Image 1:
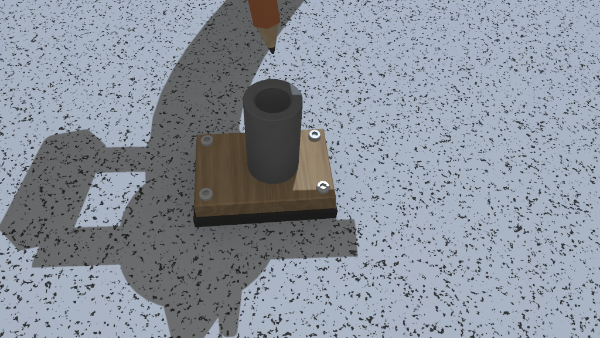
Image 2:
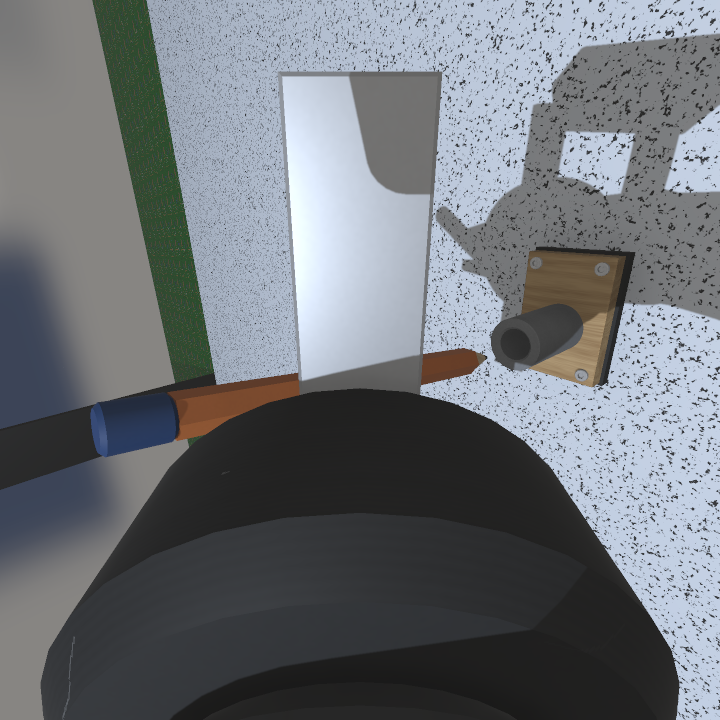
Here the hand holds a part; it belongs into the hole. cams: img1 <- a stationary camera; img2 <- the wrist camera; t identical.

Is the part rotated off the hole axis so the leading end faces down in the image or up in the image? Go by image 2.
down

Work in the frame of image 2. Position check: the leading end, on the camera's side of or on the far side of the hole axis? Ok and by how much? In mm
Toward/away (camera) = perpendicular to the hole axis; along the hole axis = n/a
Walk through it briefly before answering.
Image 2: leading end at (486, 357), hole at (513, 344)
Image 1: leading end at (272, 53), hole at (272, 98)
Let g be the gap along the axis, d the offset away from image 2's camera, and s the offset downward in image 2
s ≈ 0.6 mm
In image 2 it looks 12.0 mm out along the axis: 0.55 g + 0.83 d = 12.0
In image 1 it looks 16.9 mm out along the axis: 0.72 g - 0.55 d + 0.42 s = 16.9
Solving: g = 22.7 mm, d = -0.6 mm
Final answer: camera's side, 0.6 mm

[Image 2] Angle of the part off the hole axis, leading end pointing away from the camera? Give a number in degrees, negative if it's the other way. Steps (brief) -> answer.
Leading end at (486, 357)
50 mm back along its center line: (409, 371)
If it were straight, that would be at (403, 390)
The difference has a component of 10.8 px towards the camera
At about 1.88 px/mm, that's 10.8 / 1.88 = 5.7 mm
Its rear end leans asin(5.7 / 50) = 7° that way, so its leading end points away from the camera
Final answer: 7

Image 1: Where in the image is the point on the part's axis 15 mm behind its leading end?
(266, 18)

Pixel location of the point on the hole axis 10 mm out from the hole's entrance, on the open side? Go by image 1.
(272, 80)

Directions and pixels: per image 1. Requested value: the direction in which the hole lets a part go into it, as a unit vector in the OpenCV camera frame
[-0.04, 0.61, 0.79]

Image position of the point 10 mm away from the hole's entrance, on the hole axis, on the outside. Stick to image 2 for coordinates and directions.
(501, 349)

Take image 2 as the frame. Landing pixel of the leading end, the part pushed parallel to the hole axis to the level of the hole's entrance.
(515, 345)

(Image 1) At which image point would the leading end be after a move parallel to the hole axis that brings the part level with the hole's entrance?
(272, 97)

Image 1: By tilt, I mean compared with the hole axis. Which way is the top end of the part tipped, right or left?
It's tipped left.
